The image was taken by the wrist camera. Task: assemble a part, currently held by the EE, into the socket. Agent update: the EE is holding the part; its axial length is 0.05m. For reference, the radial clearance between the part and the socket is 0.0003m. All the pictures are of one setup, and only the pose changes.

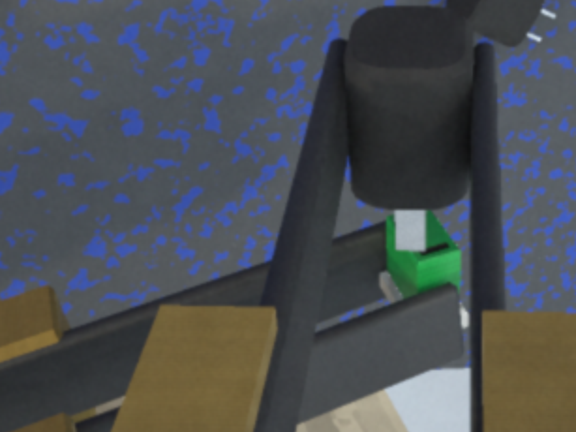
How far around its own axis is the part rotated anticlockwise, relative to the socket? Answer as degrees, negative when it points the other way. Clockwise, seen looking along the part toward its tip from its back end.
-26

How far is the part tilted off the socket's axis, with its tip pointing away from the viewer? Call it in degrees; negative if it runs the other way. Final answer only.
0

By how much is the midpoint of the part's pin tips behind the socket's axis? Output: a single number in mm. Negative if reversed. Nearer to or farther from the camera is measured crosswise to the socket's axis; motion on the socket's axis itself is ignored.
-1

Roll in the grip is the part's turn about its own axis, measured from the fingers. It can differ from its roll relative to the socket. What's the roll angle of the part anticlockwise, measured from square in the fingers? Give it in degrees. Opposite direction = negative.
0
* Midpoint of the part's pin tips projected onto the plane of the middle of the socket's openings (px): (412, 235)

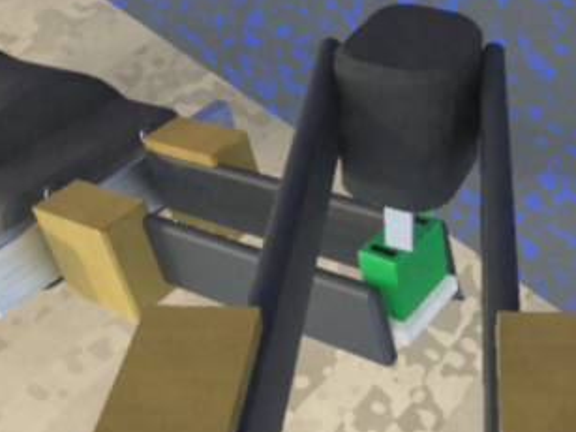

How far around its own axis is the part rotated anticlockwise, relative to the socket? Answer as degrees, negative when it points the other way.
12

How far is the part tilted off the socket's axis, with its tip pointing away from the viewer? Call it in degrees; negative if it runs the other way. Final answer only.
2

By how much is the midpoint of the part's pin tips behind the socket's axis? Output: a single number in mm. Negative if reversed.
-4

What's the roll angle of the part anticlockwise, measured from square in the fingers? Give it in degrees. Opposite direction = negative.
-20
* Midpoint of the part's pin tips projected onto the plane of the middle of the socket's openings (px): (413, 242)

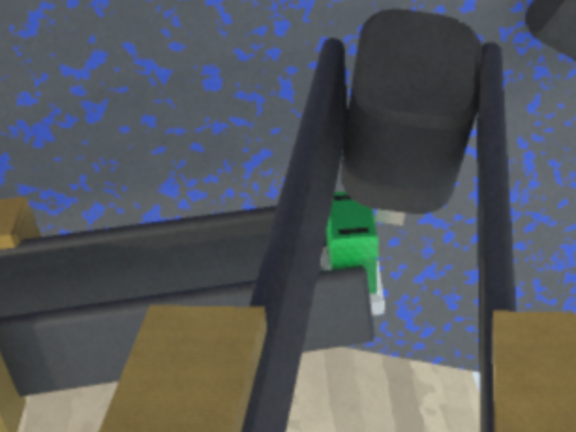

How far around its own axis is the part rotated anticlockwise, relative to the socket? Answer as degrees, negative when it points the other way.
-11

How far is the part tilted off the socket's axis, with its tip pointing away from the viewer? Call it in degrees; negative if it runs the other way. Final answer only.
20

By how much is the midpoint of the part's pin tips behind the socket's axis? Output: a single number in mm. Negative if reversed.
1

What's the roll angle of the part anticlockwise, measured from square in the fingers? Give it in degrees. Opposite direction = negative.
-2
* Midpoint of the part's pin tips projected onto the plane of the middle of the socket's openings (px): (391, 210)

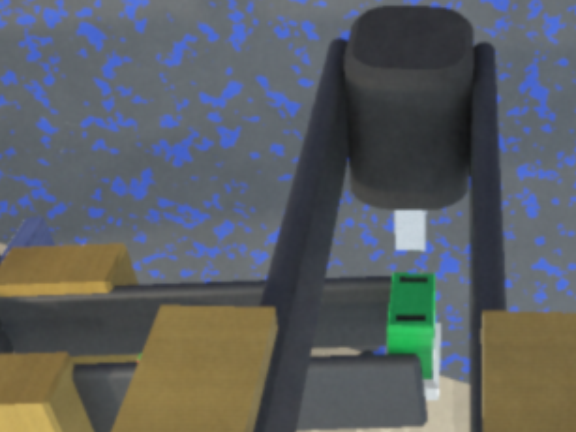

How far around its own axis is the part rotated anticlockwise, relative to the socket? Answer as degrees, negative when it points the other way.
0

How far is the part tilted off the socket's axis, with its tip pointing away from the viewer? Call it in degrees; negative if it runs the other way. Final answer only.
0

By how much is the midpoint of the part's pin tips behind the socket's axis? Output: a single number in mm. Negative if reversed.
0

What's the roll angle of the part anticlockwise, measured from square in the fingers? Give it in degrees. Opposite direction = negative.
0
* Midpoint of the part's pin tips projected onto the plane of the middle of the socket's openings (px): (412, 298)

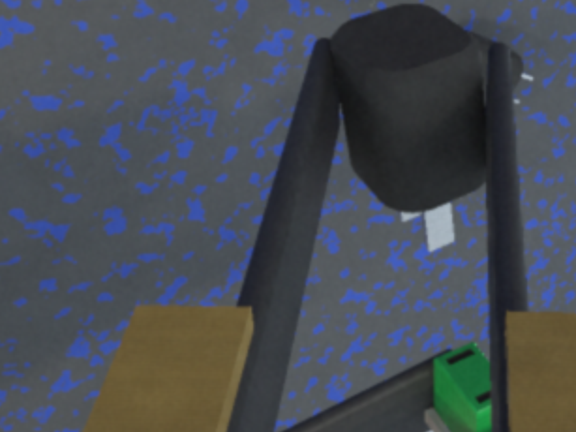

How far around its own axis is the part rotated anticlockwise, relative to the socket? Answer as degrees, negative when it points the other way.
-1

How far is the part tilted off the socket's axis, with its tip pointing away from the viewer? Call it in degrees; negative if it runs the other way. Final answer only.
-1

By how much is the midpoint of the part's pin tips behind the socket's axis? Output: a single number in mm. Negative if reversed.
17

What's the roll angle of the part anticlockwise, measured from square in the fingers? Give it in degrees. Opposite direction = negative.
31
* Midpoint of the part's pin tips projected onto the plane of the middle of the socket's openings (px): (426, 320)

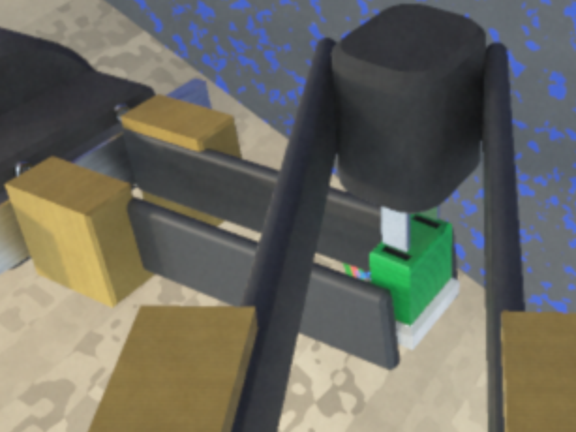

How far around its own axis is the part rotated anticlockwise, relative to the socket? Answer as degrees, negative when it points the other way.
0

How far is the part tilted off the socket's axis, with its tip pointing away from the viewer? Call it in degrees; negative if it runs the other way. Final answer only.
0

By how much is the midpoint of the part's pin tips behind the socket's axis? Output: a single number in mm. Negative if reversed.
0

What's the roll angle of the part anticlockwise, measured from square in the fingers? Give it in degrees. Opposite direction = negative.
-29
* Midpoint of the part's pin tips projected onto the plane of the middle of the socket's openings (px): (411, 237)

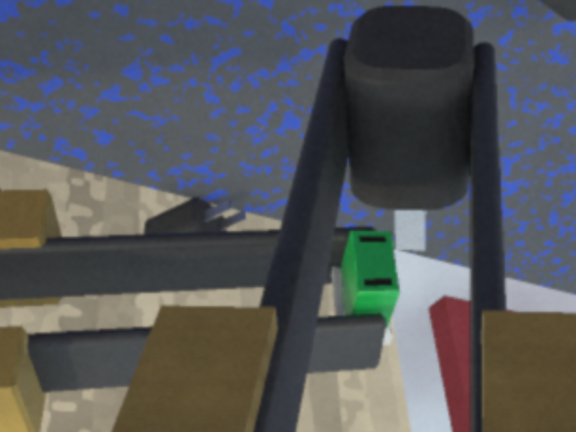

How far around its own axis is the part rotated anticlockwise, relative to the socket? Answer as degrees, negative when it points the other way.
-12

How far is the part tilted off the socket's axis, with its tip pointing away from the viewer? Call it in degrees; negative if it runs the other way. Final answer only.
-11

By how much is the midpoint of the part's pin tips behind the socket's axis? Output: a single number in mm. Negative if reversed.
-7

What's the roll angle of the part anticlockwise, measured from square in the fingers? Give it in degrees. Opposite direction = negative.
0
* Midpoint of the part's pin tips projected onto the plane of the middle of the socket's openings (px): (391, 289)

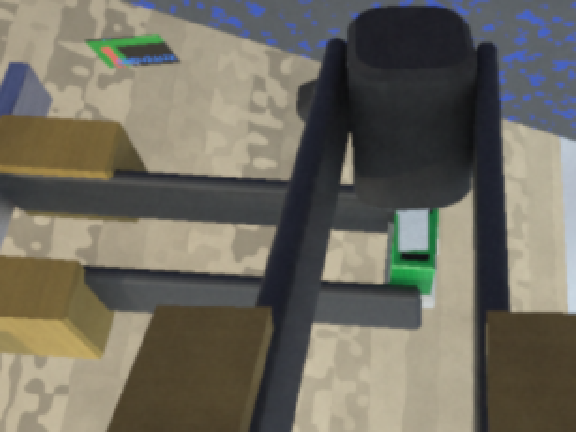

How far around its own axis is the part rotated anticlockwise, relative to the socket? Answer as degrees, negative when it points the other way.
6

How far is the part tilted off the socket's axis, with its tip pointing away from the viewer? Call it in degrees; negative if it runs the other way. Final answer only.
-26

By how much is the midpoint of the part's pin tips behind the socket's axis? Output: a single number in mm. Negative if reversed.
-6

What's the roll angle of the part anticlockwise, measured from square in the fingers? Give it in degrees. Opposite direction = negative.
6
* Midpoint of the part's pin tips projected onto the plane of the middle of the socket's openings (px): (407, 255)
